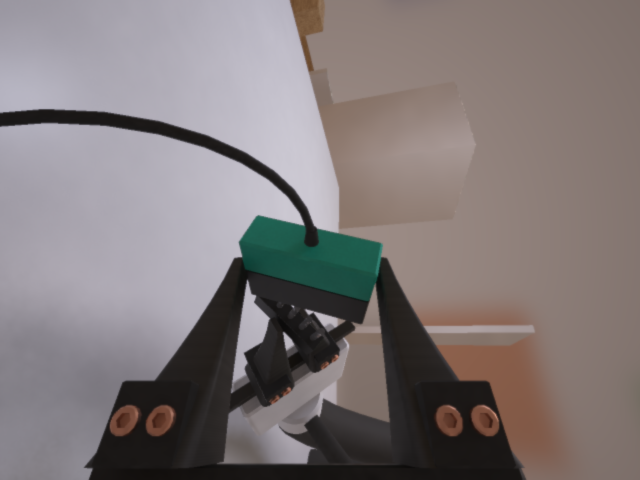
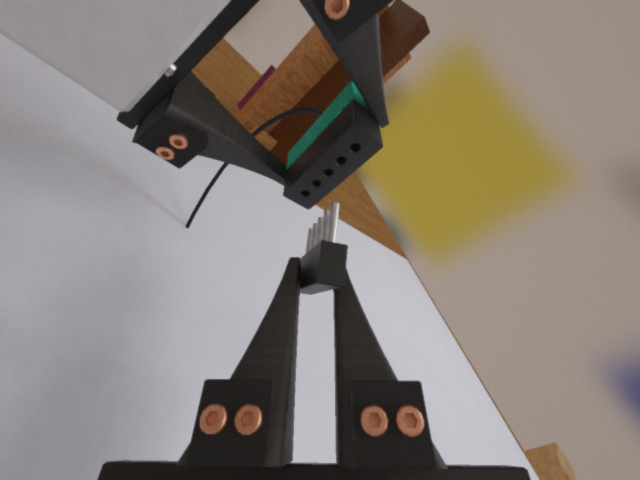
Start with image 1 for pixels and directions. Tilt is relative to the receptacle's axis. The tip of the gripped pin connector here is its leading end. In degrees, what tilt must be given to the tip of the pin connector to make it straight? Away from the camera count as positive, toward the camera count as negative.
+14°

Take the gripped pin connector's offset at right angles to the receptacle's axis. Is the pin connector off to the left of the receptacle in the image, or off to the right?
It's off to the left.

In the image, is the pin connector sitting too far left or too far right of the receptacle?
Left

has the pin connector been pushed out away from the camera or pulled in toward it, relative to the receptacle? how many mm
pushed out away from the camera, 4.5 mm

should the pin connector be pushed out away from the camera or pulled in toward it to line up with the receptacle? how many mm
pulled in toward the camera, 4.5 mm

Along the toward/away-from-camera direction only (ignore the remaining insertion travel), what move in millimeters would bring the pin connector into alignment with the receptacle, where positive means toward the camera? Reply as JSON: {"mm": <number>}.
{"mm": 4.5}

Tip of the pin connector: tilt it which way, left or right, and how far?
15° to the left
